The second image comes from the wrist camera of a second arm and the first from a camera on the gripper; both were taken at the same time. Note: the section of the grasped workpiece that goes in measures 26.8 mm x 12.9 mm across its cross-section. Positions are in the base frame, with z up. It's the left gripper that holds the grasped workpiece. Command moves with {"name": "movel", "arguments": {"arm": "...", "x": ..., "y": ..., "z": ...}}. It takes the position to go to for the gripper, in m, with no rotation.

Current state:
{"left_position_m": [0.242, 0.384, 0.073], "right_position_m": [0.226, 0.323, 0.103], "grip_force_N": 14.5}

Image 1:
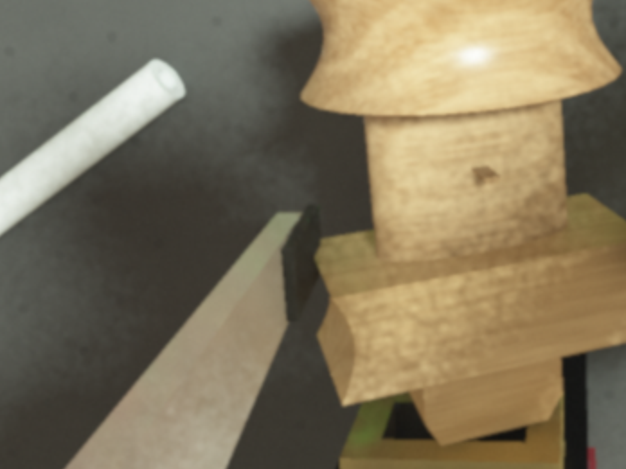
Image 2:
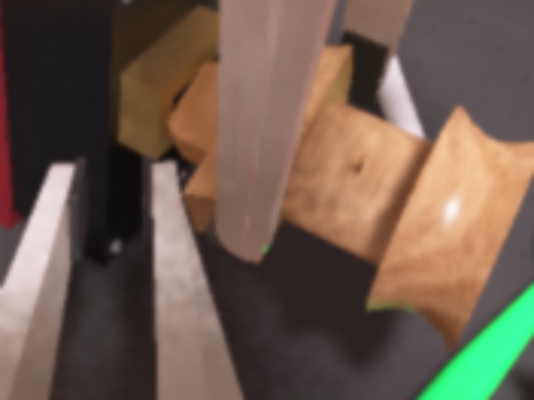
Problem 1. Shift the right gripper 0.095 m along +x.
{"name": "movel", "arguments": {"arm": "right", "x": 0.321, "y": 0.323, "z": 0.103}}
